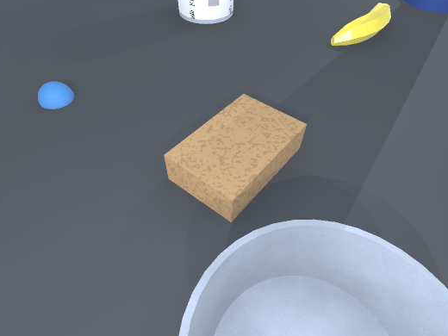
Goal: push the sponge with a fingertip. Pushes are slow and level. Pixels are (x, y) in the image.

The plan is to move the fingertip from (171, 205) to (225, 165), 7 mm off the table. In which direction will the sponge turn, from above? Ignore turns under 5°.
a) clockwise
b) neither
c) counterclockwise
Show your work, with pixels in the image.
In the image, it goes mostly right.
The center of mass is at (238, 151). Projected to the push's height, it's at (237, 156).
The push's line passes through the center of mass.
Pushing right, through the center of mass, slides it with almost no turn.
Answer: b
